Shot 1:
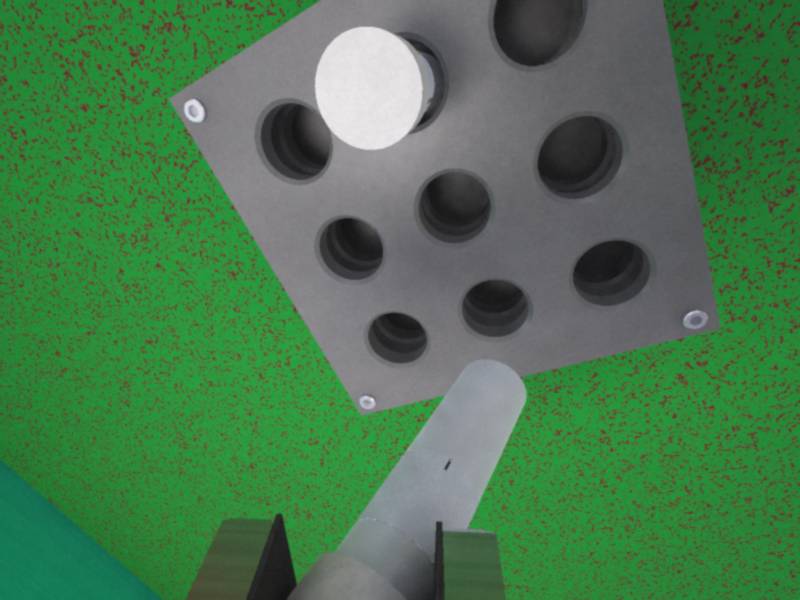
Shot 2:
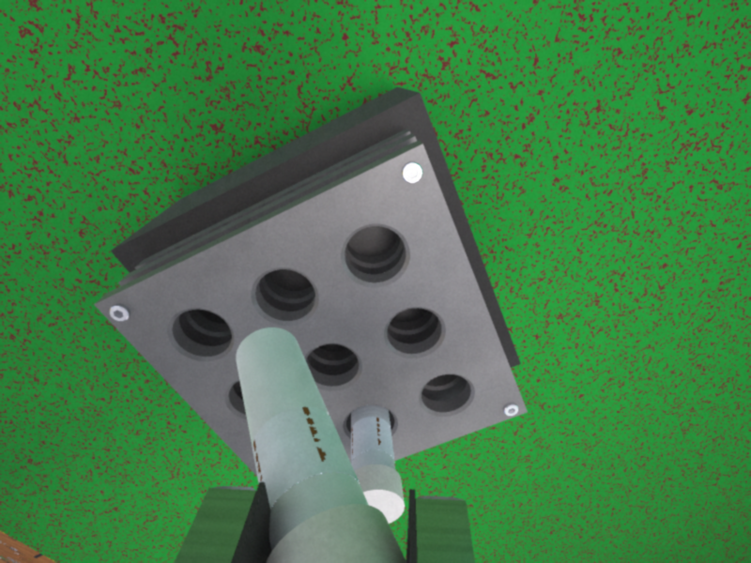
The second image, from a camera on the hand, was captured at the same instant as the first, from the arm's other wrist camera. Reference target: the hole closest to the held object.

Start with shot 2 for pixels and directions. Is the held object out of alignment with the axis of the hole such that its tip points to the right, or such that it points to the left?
left
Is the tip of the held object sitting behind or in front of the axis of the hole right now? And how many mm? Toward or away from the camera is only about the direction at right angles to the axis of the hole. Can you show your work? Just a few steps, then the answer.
Shot 2: tip at (267,352), hole at (285,297)
Shot 1: tip at (494,385), hole at (494,311)
Let g be the gap along the axis, d the offset away from shot 2's camera, and s the offset to the right in shot 2
s ≈ -0.5 mm
In shot 2 it looks 13.8 mm out along the axis: 0.51 g + 0.86 d = 13.8
In shot 1 it looks 16.5 mm out along the axis: 0.48 g - 0.78 d - 0.39 s = 16.5
Solving: g = 30.6 mm, d = -2.1 mm
Answer: in front, 2.1 mm
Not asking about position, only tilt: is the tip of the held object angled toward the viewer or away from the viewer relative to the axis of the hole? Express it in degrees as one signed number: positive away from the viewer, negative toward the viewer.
8
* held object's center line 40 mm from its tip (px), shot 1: (407,534)
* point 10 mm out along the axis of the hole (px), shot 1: (495,329)
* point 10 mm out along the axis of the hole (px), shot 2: (280,314)
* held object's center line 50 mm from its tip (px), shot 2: (327,545)
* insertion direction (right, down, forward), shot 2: [-0.06, -0.47, 0.88]
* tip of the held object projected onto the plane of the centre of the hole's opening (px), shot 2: (285,292)
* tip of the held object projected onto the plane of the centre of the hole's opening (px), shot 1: (493,317)
